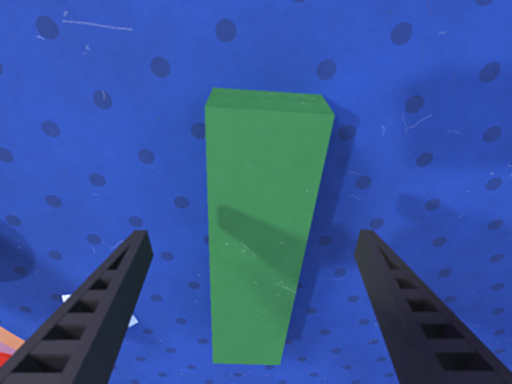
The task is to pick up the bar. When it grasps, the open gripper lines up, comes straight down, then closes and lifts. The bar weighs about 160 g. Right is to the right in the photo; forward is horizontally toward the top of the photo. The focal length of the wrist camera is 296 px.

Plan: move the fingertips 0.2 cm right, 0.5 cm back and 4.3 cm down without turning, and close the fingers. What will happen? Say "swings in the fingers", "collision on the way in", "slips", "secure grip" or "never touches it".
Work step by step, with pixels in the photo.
Open fingertips: (185, 182) and (331, 182)
Their height above the table: 1.0 cm
Way in: clear.
The fingers overlap it by 1.4 cm from their tips.
Width at the pads: 4.4 cm
Once gripped, the pads press on it head-on.
Weight: about 160 g
Center of mass: (254, 260), 4.8 cm horizontally from the middle of where it's gripped
The pads can hold that.
Answer: secure grip
